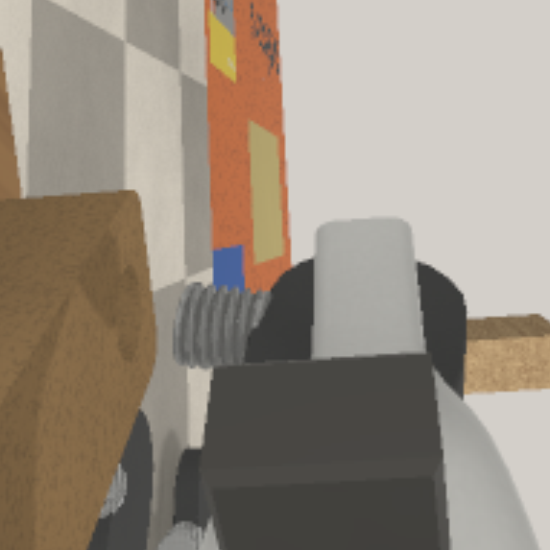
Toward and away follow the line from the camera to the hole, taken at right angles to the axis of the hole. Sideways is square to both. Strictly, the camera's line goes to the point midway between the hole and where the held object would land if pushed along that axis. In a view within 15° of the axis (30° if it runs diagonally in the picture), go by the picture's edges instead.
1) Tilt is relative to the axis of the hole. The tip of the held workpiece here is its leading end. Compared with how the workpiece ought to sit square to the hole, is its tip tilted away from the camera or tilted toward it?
Away from the camera
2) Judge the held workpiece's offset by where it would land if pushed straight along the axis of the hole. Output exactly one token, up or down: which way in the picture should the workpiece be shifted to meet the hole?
up
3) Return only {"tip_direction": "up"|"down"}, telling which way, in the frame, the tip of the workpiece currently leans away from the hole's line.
{"tip_direction": "up"}
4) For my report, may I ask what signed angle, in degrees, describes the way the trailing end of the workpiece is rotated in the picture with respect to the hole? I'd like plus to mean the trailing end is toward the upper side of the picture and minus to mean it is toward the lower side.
-9.8°
